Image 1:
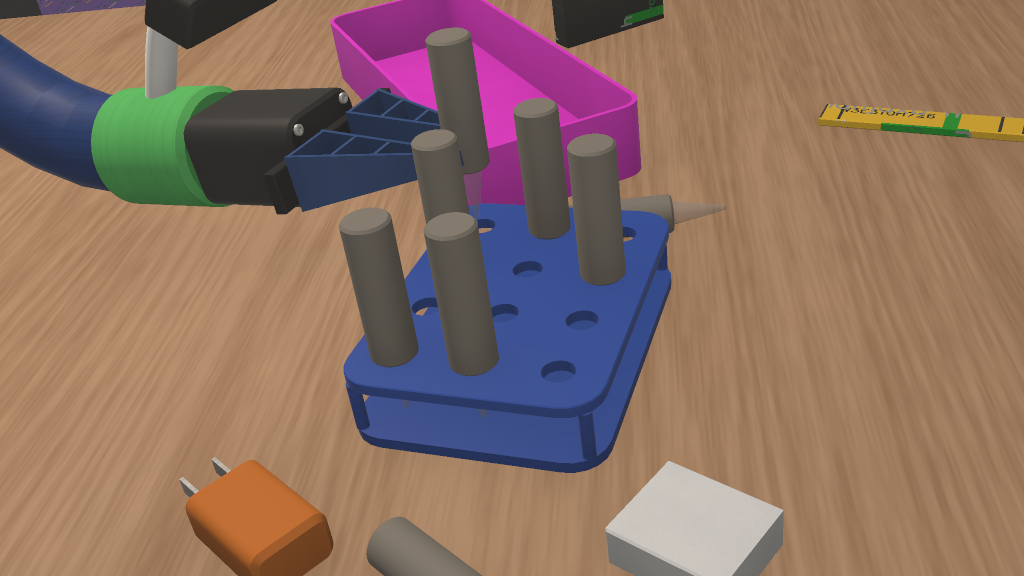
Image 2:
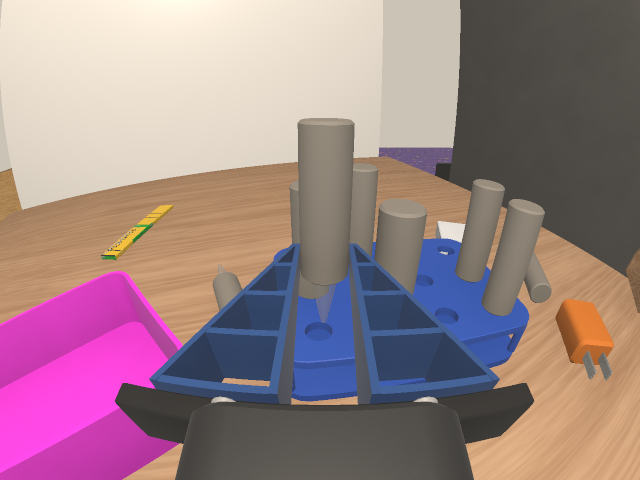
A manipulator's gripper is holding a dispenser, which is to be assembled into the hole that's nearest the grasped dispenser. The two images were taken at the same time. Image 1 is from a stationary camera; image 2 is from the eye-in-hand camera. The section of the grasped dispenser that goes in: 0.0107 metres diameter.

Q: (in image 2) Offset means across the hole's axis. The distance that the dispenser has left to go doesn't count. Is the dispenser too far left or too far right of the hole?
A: right
